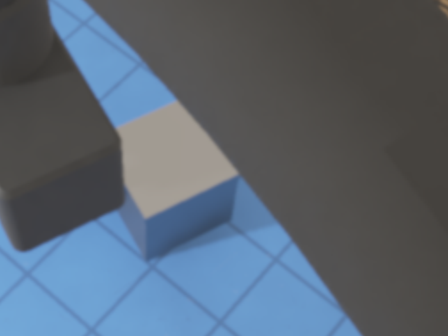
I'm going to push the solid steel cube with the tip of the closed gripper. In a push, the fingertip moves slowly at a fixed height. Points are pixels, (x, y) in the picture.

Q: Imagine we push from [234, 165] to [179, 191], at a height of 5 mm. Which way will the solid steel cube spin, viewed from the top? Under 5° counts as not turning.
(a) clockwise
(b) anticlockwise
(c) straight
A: c

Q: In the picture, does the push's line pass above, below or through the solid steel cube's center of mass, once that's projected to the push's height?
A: Through it

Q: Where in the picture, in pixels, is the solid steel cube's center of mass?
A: [166, 179]

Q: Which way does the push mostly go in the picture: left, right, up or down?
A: left
